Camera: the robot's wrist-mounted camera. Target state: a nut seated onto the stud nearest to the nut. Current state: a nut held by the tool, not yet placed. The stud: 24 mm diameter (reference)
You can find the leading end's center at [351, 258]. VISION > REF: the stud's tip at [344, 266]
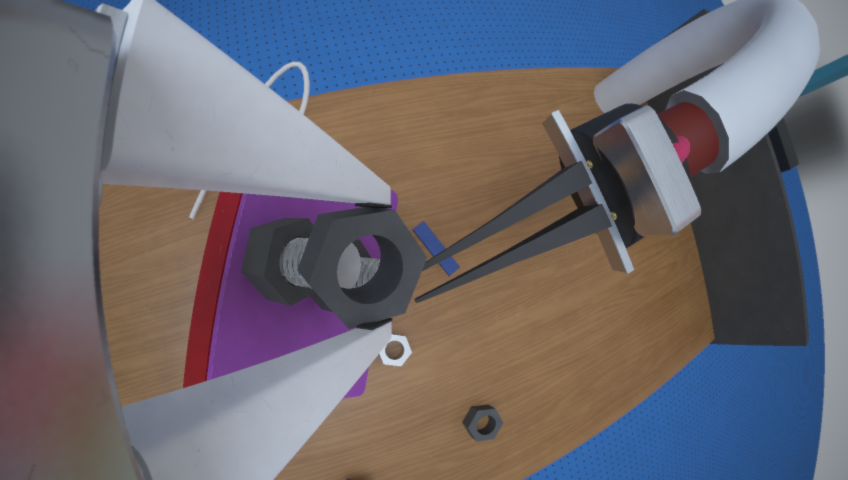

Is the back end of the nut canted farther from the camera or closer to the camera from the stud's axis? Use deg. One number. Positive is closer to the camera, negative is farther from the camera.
28
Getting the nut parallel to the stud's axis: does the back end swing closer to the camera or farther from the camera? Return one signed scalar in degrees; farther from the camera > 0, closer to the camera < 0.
28
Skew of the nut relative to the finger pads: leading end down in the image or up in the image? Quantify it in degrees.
8° up
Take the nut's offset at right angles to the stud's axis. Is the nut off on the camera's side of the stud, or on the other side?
the camera's side
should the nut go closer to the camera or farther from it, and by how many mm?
farther from the camera, 11.1 mm
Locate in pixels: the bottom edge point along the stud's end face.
[342, 291]
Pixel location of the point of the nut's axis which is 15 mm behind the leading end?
[365, 266]
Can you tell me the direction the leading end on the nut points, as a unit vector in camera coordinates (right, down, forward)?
[-0.50, -0.15, 0.85]
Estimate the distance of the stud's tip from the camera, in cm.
16.4 cm
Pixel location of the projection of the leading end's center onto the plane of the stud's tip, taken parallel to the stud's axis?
[327, 256]
